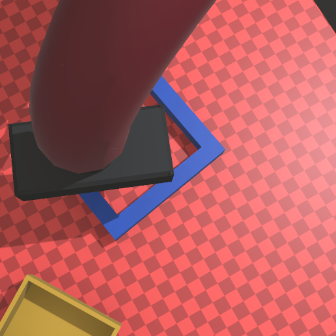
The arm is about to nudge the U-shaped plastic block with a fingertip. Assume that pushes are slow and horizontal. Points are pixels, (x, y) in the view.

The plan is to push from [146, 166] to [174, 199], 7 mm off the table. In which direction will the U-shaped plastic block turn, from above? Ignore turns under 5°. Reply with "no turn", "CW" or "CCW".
no turn
